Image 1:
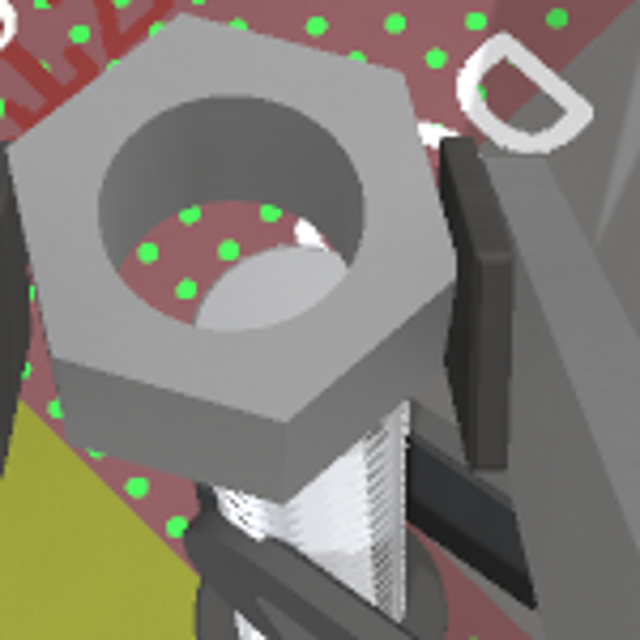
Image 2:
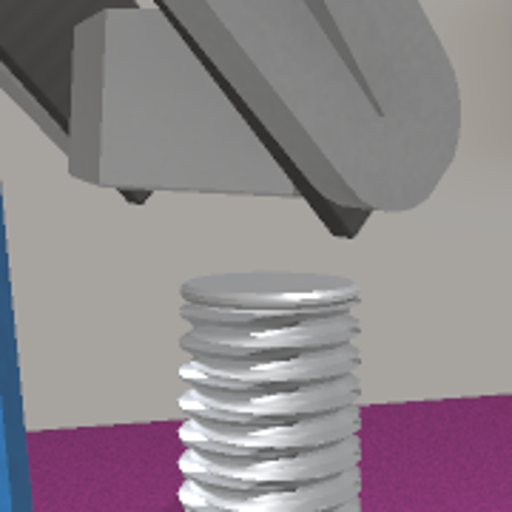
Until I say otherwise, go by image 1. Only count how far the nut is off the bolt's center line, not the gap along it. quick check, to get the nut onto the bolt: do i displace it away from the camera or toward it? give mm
away from the camera, 1 mm

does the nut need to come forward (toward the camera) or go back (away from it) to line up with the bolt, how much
back, 1 mm

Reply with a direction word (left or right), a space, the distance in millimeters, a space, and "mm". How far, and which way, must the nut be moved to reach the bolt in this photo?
right 4 mm

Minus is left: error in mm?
-4 mm

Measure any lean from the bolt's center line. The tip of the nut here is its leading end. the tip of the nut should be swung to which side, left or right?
right
